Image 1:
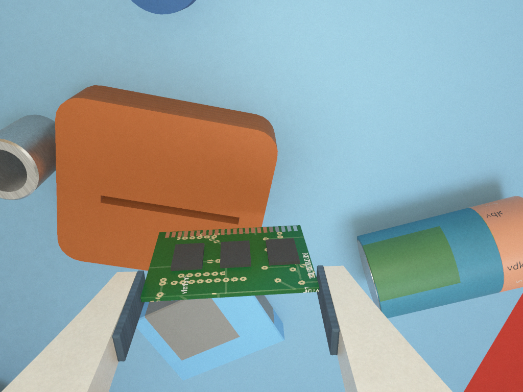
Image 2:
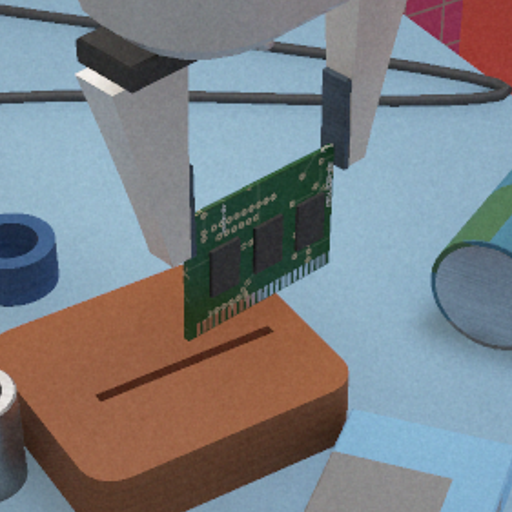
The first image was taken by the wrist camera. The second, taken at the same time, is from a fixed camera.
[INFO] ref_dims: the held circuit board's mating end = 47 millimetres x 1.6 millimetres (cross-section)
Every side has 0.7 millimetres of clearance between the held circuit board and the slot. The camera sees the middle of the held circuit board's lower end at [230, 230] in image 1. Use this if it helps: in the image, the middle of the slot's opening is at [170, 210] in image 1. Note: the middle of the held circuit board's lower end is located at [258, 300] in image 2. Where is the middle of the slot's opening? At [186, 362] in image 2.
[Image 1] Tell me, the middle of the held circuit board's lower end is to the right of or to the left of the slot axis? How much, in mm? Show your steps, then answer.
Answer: Leading end at [230, 230], slot at [170, 210]
Gap along the axis ≈ 9.2 mm
Pushed straight in, it lands at [231, 216]
Its miss has a component of 60.8 px right
Scale that way ≈ 2.86 px/mm
Offset = 60.8 / 2.86 = 21.3 mm
Final answer: right, 21.3 mm
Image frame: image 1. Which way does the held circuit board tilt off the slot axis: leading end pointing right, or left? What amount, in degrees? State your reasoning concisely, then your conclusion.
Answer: Leading end at [230, 230]
30 mm back along its center line: [230, 285]
If it were straight, that would be at [225, 287]
The difference has a component of 4.4 px right
At about 3.67 px/mm, that's 4.4 / 3.67 = 1.2 mm
Its back end leans asin(1.2 / 30) = 2° that way, so its leading end points left
Final answer: left, 2°
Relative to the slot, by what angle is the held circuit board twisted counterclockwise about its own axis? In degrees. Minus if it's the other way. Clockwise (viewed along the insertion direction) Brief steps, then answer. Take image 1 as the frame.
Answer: Across its leading end, its midline runs from [161, 233] to [298, 226]
Matched to the slot, that would run from [160, 221] to [297, 239]
So it's rolled about 12° counterclockwise
Final answer: 12
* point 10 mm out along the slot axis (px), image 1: [165, 224]
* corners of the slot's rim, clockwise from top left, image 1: [100, 195], [239, 217], [238, 224], [100, 202]
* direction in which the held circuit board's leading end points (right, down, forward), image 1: [-0.07, -0.43, 0.90]
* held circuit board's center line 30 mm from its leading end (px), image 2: [260, 195]
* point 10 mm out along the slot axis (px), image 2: [184, 330]
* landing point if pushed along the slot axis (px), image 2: [258, 329]
